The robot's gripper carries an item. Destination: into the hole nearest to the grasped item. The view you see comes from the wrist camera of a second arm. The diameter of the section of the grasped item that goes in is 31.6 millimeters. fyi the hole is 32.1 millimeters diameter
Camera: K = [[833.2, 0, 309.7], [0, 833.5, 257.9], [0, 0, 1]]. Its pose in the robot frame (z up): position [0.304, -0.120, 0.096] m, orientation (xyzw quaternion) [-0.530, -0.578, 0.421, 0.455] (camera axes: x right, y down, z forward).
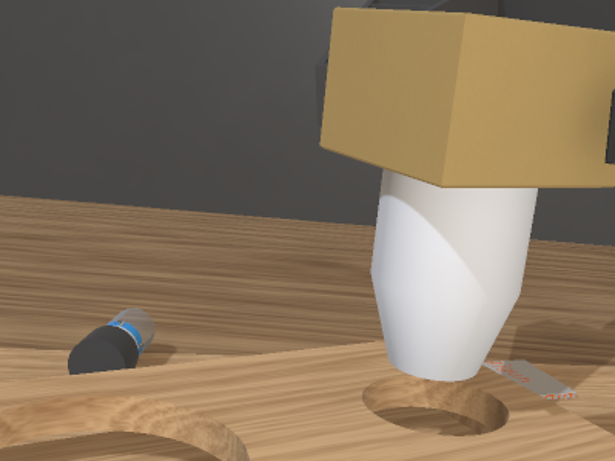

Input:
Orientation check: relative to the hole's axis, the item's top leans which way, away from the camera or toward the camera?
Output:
Toward
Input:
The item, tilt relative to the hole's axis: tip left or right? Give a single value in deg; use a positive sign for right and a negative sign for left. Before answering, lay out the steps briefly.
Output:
Tip at (432, 362)
50 mm back along its center line: (466, 133)
If it were straight, that would be at (460, 131)
The difference has a component of 5.6 px right
At about 5.0 px/mm, that's 5.6 / 5.0 = 1.1 mm
Its top leans asin(1.1 / 50) = 1° that way, so its tip points left
=> -1
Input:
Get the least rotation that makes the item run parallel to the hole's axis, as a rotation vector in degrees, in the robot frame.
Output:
[1, -2, 0]
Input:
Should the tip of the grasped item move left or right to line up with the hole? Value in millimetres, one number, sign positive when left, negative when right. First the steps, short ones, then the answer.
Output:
Tip at (432, 362), hole at (434, 403)
Gap along the axis ≈ 9.1 mm
Pushed straight in, it lands at (428, 401)
Its miss has a component of 7.0 px left
Scale that way ≈ 4.62 px/mm
Offset = 7.0 / 4.62 = 1.5 mm
=> -1.5
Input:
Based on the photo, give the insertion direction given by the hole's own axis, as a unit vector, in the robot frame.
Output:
[0.00, 0.00, -1.00]
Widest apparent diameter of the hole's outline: 148 px
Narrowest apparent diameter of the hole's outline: 56 px
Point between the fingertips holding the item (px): (460, 111)
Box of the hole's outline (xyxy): [362, 376, 509, 436]
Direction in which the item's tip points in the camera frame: [-0.10, 0.96, 0.26]
